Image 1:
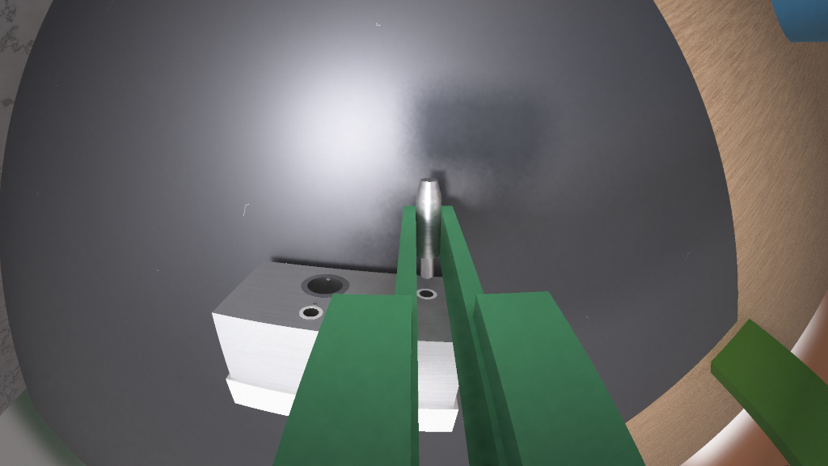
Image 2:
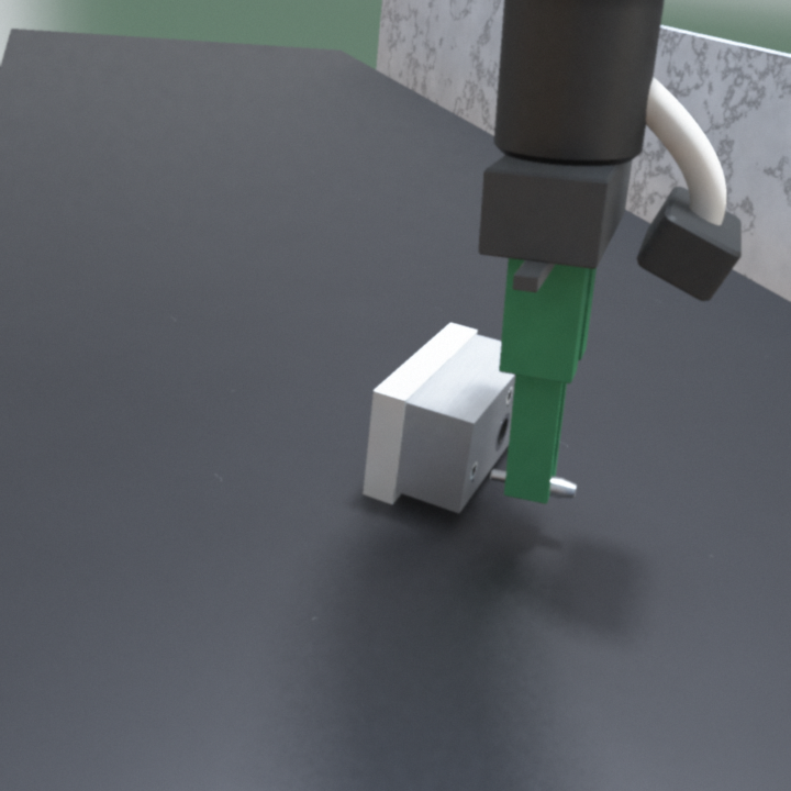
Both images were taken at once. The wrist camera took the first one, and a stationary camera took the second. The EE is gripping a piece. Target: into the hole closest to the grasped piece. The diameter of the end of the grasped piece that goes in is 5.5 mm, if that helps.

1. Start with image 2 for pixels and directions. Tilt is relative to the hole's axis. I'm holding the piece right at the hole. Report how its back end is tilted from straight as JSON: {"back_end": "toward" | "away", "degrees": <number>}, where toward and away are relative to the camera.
{"back_end": "away", "degrees": 1.5}
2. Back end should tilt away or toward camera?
toward
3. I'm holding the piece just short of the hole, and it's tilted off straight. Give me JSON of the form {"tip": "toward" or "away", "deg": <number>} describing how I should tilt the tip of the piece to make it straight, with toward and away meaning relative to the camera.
{"tip": "away", "deg": 1.5}
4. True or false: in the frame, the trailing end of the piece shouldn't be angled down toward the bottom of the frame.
False
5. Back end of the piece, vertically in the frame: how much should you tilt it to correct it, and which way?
6.7°, down
